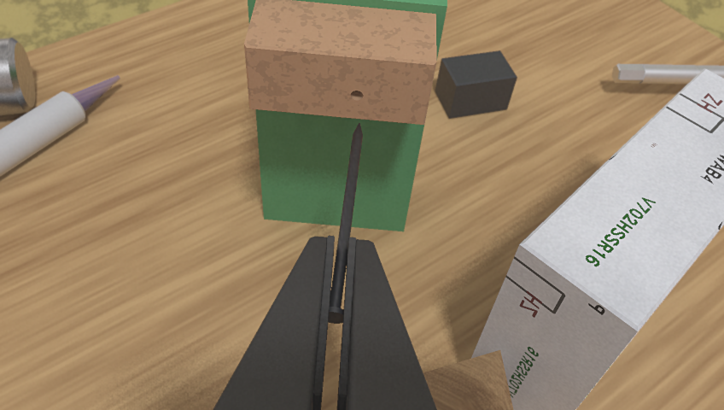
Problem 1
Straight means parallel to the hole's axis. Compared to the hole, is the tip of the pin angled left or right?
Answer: Right.
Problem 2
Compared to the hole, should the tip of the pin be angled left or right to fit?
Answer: Left.
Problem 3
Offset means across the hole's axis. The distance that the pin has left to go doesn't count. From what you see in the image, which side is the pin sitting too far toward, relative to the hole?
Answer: The right
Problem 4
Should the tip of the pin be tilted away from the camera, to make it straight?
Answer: Yes
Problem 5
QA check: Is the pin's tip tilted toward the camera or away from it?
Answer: The tip is tilted 5° toward the camera.
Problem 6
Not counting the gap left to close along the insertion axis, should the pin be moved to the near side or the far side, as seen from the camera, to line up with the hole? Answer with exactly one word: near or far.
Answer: near
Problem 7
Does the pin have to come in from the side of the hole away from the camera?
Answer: Yes
